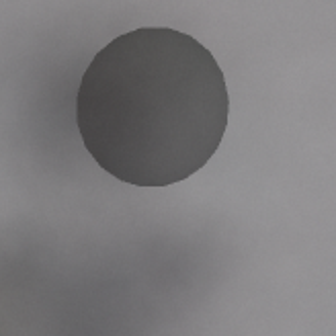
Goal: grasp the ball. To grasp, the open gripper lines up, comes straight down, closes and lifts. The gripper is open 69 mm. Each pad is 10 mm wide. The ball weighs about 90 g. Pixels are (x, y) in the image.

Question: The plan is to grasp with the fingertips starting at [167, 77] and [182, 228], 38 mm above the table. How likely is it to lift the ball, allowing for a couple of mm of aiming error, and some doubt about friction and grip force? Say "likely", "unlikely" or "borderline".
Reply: unlikely
